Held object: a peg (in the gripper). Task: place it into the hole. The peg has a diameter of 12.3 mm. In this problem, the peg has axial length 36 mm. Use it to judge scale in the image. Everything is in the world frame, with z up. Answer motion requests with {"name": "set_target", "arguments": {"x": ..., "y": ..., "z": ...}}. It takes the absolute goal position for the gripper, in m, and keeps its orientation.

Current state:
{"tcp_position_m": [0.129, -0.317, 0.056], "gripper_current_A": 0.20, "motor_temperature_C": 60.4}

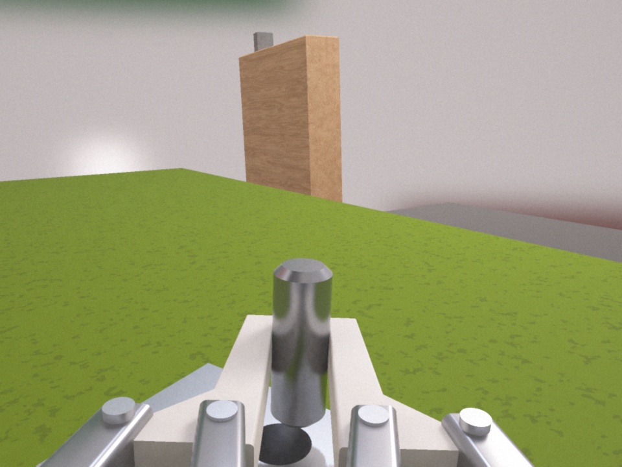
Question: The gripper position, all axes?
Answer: [0.129, -0.317, 0.056]
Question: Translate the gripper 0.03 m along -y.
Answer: {"name": "set_target", "arguments": {"x": 0.129, "y": -0.347, "z": 0.056}}
